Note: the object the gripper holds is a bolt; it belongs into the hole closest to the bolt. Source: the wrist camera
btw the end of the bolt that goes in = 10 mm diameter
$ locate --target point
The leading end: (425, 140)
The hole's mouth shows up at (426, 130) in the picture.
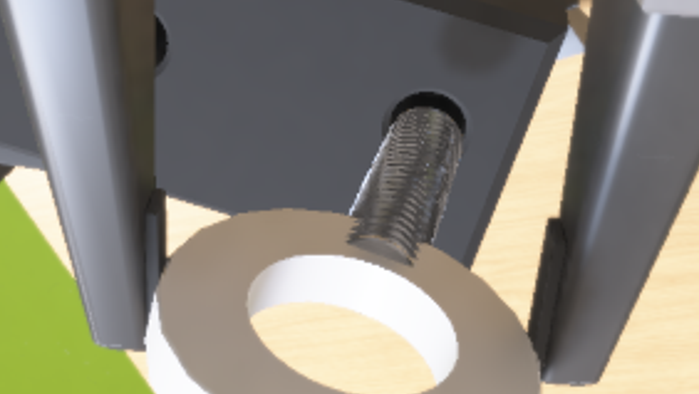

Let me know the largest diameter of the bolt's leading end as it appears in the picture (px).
74 px

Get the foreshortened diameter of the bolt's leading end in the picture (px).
66 px

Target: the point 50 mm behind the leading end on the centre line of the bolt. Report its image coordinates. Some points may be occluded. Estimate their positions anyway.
(336, 364)

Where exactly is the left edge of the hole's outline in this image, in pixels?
(388, 125)

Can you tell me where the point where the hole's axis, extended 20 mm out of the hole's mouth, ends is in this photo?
(417, 197)

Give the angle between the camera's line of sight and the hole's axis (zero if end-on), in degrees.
25.2°

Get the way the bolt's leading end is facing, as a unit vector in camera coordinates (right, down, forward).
[0.27, -0.47, 0.84]

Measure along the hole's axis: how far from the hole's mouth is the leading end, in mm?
11.7 mm

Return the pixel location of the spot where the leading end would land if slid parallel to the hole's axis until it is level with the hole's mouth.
(430, 104)

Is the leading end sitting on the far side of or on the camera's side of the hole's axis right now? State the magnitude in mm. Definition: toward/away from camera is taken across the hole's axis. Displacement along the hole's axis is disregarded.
Camera's side, 4.0 mm

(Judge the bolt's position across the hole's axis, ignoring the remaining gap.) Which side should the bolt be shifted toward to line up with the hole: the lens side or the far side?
the far side

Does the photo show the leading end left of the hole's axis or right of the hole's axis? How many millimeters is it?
Right, 0.1 mm
